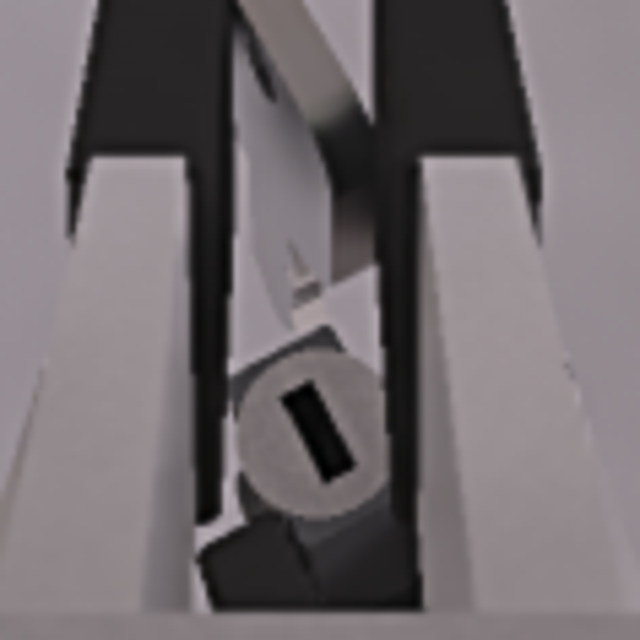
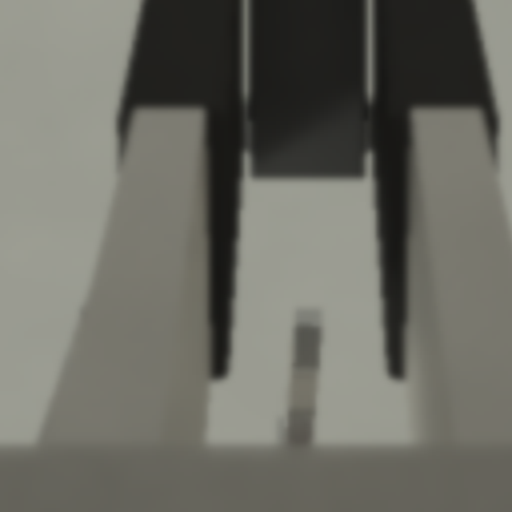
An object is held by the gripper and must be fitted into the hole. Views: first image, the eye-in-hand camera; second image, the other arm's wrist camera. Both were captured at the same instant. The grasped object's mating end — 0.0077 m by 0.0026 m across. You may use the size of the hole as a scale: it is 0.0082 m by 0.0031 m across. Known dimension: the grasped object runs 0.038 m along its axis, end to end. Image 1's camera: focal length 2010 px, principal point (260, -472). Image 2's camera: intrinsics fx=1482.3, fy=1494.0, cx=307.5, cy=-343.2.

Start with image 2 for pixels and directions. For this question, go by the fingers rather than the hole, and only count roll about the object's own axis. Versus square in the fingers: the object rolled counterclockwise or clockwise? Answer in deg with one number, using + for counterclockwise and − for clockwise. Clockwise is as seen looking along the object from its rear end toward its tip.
27
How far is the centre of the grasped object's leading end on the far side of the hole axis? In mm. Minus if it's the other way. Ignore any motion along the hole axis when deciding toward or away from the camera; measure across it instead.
0.2
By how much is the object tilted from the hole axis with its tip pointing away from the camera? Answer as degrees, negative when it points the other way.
2
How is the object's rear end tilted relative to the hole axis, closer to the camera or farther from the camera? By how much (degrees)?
2° closer
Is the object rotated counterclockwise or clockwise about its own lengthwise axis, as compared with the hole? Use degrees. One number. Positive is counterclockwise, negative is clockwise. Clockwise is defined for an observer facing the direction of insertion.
0
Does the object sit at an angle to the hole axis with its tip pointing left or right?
right
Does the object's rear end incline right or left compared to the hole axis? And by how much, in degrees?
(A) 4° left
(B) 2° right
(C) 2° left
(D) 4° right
A
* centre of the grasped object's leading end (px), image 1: (291, 305)
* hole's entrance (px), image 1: (318, 431)
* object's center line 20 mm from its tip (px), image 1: (289, 170)
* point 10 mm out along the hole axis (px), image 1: (307, 378)
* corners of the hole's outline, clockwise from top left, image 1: (278, 397), (311, 379), (358, 466), (324, 485)
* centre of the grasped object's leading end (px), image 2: (308, 316)
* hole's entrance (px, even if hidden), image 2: (307, 125)
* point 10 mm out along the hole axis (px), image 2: (307, 214)
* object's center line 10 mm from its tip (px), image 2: (301, 400)
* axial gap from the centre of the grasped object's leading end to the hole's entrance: 22.3 mm
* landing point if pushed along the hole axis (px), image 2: (308, 124)
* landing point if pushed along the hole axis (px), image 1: (316, 429)
